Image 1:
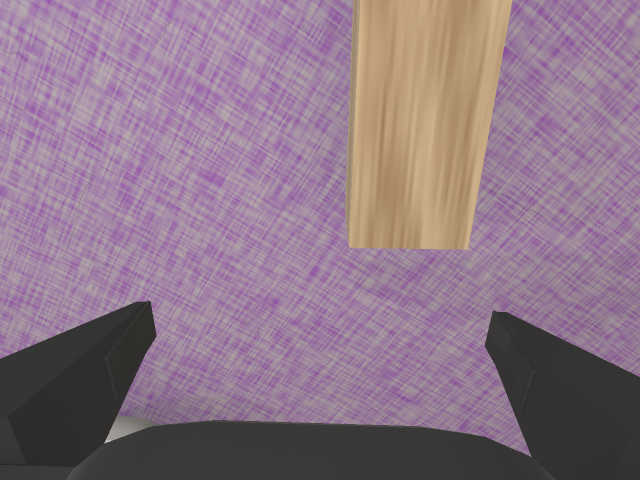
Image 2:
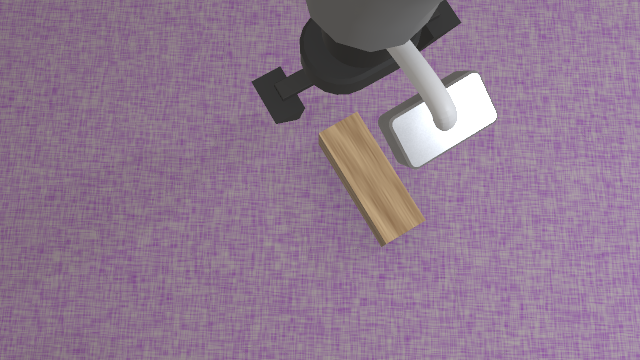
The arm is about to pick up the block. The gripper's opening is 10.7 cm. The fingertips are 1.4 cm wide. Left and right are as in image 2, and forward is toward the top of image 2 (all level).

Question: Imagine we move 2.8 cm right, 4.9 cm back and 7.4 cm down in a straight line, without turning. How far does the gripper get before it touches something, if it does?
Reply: About 5.4 cm
